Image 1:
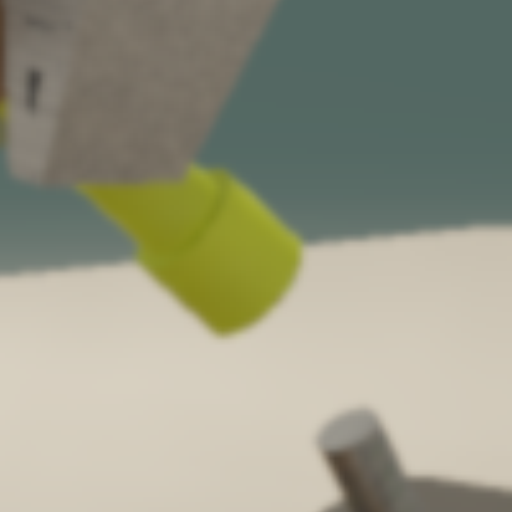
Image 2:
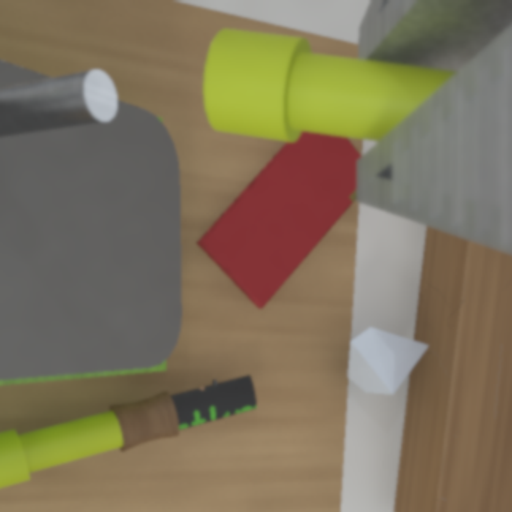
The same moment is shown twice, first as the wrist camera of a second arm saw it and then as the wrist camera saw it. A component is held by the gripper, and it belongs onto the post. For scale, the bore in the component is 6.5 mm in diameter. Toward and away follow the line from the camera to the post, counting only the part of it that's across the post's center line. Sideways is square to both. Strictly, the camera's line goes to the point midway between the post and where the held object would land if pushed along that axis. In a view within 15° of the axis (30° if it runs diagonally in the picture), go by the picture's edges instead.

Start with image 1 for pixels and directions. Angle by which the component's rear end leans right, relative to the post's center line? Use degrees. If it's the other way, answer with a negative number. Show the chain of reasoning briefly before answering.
Leading end at (257, 288)
30 mm back along its center line: (21, 69)
If it were straight, that would be at (112, 2)
The difference has a component of 112.0 px left
At about 11.89 px/mm, that's 112.0 / 11.89 = 9.4 mm
Its rear end leans asin(9.4 / 30) = 18° that way, so its leading end points right
Answer: -18

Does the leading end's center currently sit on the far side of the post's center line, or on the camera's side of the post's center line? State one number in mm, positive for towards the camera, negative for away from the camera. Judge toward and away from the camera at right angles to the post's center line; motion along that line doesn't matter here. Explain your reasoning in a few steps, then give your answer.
Image 1: leading end at (257, 288), post at (346, 429)
Image 2: leading end at (220, 80), post at (101, 95)
Let g be the gap along the axis, d the offset away from image 1's camera, and s the offset to the right in image 1
s ≈ -1.4 mm
In image 1 it looks 14.8 mm out along the axis: 0.87 g + 0.49 d = 14.8
In image 2 it looks 14.3 mm out along the axis: 0.75 g - 0.53 d - 0.39 s = 14.3
Solving: g = 17.6 mm, d = -1.0 mm
Answer: +1.0

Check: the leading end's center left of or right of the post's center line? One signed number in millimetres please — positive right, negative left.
-1.4

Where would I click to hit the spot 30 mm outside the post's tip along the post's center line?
(212, 162)

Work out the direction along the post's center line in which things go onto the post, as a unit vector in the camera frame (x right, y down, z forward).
[0.43, 0.73, 0.52]

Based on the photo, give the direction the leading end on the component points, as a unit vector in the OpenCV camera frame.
[0.69, 0.56, 0.46]

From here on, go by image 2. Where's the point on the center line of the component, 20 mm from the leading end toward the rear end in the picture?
(382, 102)

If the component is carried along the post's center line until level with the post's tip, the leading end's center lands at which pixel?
(110, 99)

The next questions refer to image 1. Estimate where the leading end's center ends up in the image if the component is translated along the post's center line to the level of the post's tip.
(334, 440)
